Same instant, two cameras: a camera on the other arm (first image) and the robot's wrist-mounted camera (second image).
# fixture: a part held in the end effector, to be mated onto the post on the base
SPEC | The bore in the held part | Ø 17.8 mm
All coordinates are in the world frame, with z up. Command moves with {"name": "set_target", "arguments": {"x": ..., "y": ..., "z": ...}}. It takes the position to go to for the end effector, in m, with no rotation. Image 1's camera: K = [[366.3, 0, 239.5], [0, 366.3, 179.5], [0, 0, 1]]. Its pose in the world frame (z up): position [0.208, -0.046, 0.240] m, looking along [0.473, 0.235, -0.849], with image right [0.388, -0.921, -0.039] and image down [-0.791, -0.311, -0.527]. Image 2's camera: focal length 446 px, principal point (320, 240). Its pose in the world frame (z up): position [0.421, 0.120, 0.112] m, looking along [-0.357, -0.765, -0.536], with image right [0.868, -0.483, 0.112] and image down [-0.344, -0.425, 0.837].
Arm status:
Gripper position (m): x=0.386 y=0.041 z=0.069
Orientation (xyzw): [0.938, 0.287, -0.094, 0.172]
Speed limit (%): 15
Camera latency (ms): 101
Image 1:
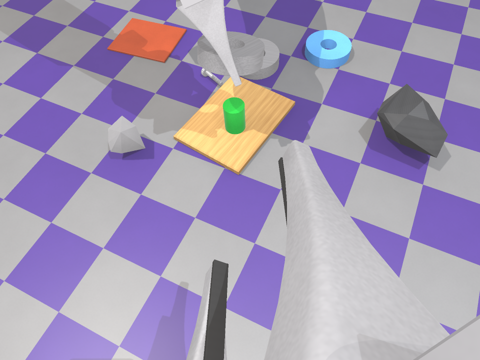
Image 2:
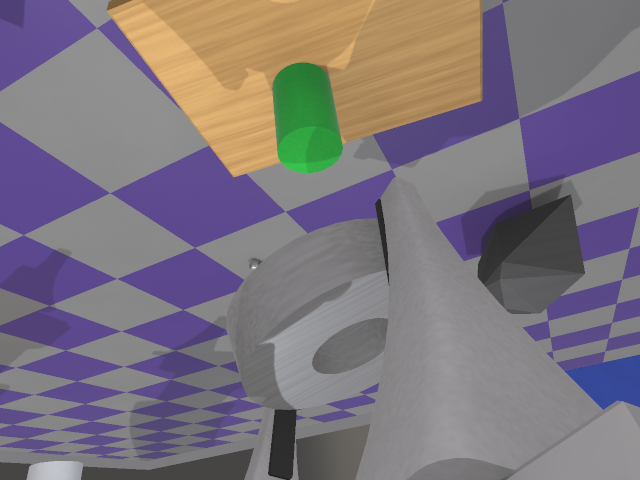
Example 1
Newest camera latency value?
101 ms
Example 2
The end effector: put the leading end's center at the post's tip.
{"name": "set_target", "arguments": {"x": 0.386, "y": 0.041, "z": 0.027}}
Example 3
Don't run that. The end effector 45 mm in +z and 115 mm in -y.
{"name": "set_target", "arguments": {"x": 0.386, "y": -0.074, "z": 0.114}}
